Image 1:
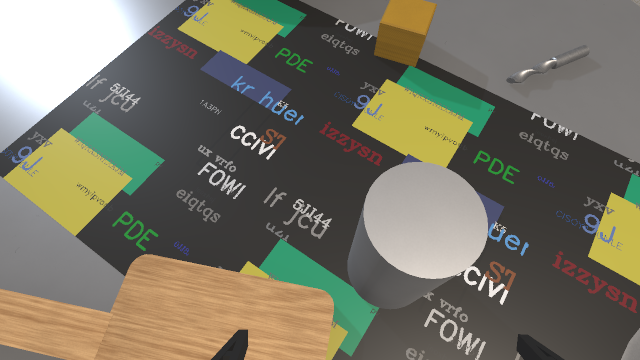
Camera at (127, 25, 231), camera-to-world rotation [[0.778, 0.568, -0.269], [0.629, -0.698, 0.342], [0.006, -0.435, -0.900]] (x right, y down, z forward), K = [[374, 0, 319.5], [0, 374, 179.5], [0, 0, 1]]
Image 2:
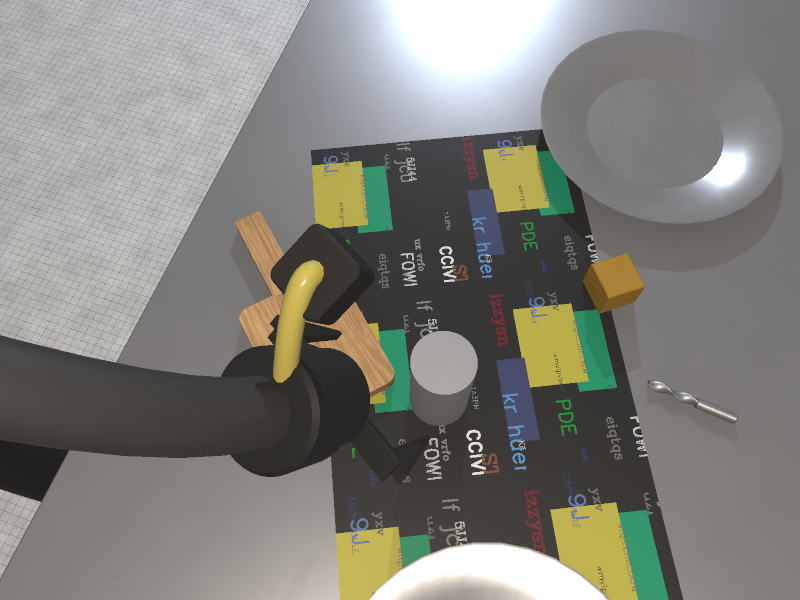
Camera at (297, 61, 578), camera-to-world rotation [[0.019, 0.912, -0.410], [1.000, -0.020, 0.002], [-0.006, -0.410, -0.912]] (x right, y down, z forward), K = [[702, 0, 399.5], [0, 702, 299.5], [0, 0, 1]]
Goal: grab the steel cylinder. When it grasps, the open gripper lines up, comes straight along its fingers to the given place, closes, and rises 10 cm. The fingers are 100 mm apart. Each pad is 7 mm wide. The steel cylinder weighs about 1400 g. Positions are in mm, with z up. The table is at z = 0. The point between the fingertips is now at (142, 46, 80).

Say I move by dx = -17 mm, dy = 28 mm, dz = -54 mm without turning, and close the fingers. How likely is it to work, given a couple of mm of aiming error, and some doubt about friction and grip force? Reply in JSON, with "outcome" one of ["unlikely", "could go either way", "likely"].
{"outcome": "unlikely"}
